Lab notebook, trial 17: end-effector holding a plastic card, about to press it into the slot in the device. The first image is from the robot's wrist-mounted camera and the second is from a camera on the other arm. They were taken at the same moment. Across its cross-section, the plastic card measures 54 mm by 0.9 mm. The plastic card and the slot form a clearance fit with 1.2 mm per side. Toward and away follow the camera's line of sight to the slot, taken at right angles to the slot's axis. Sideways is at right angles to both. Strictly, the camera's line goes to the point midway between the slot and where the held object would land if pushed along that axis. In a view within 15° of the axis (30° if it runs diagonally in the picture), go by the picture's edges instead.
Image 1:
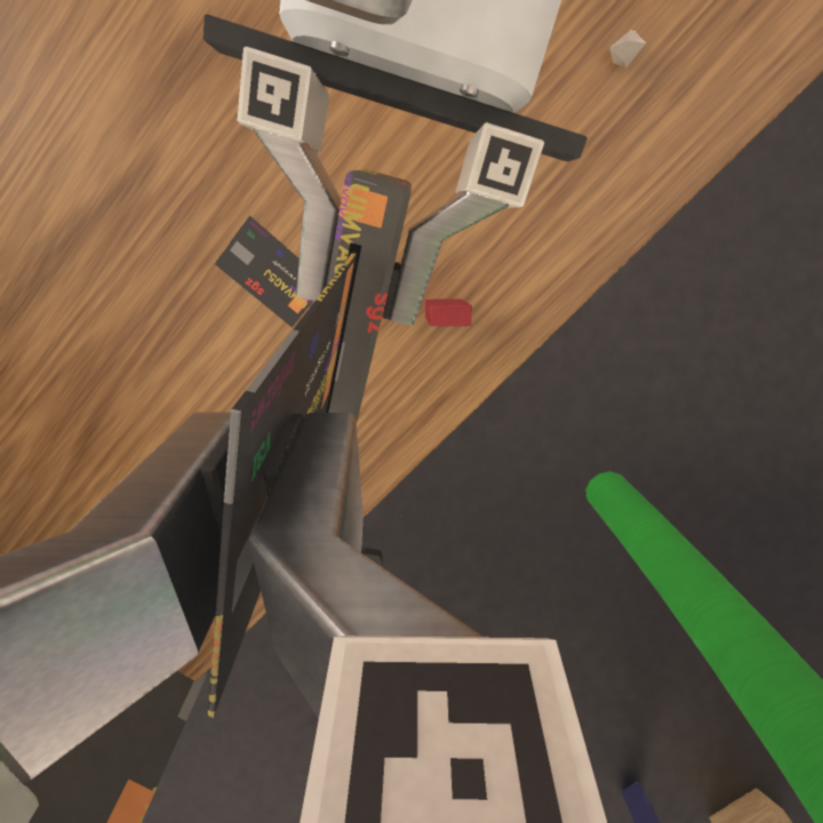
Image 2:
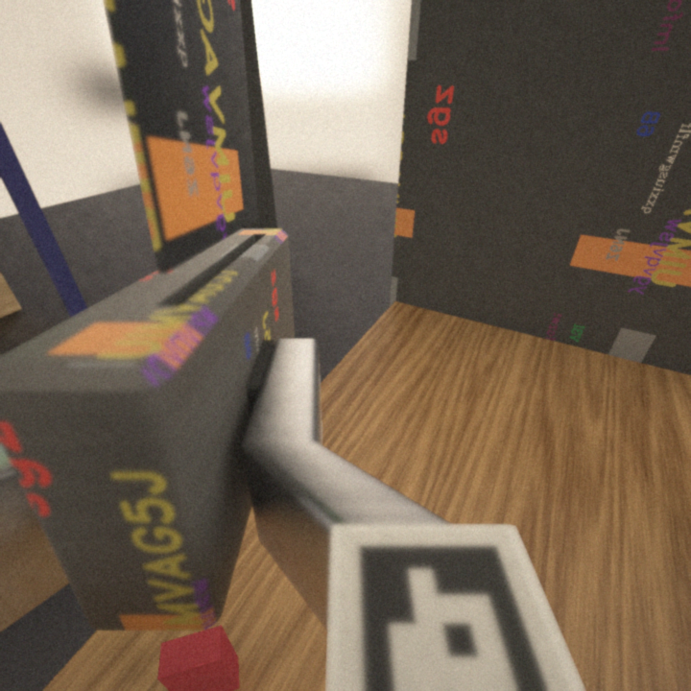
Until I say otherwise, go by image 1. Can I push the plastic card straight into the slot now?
Yes. It's lined up and straight, so push it straight in.
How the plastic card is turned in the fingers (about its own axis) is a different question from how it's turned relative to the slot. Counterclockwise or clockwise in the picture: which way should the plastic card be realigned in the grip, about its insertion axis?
counterclockwise
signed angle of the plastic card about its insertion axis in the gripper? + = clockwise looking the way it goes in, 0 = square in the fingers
+15.2°
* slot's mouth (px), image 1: (337, 341)
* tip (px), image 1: (336, 346)
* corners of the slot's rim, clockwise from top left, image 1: (350, 242), (361, 245), (326, 422), (317, 419)
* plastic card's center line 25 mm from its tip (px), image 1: (319, 383)
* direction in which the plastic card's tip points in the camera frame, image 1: [0.02, -0.48, 0.88]
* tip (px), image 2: (225, 237)
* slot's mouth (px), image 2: (230, 257)
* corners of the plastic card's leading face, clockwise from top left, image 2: (163, 271), (253, 220), (257, 220), (171, 271)
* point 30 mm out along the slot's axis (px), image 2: (206, 64)
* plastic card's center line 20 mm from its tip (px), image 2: (210, 112)
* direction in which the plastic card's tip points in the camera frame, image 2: [-0.01, 0.90, 0.43]
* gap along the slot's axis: 3.6 mm
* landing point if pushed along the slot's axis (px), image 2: (228, 256)
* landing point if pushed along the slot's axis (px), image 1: (338, 342)
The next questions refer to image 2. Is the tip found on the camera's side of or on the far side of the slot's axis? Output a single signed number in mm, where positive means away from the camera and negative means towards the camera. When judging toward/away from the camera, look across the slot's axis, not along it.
0.3
